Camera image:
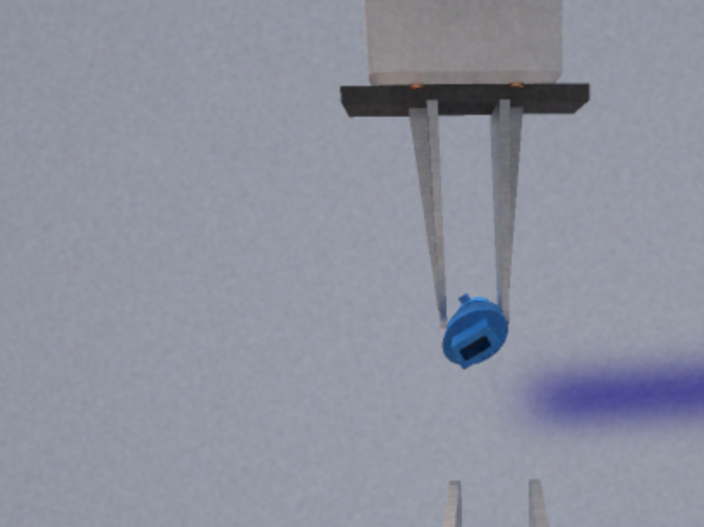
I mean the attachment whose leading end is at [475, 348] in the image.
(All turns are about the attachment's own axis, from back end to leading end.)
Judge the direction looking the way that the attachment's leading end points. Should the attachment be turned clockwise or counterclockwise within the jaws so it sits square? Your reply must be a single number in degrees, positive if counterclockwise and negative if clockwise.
29
